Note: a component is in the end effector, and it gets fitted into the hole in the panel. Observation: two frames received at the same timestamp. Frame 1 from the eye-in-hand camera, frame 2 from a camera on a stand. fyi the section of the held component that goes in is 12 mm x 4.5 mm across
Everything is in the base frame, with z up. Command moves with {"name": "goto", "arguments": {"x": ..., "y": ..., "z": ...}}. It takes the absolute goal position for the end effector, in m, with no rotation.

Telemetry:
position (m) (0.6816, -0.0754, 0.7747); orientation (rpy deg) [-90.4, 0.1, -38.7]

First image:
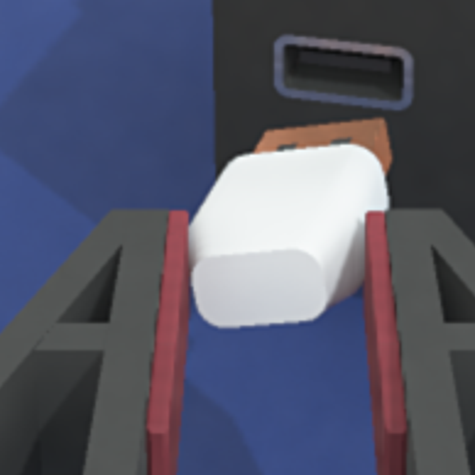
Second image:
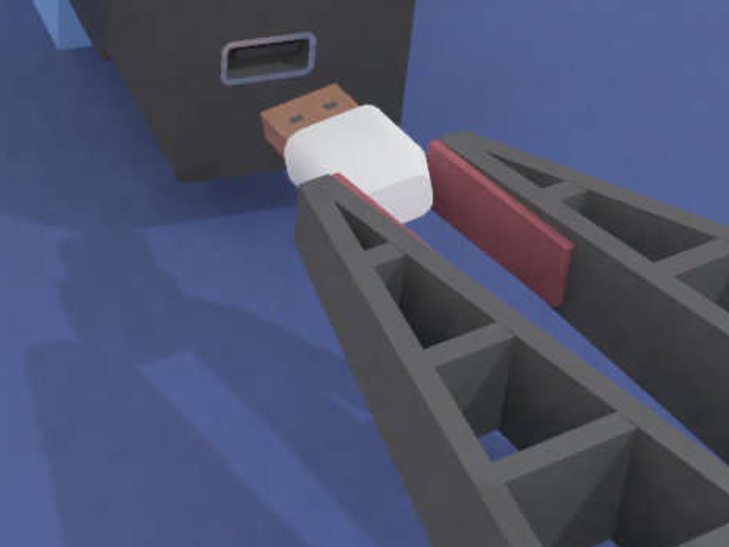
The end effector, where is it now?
(0.6816, -0.0754, 0.7747)
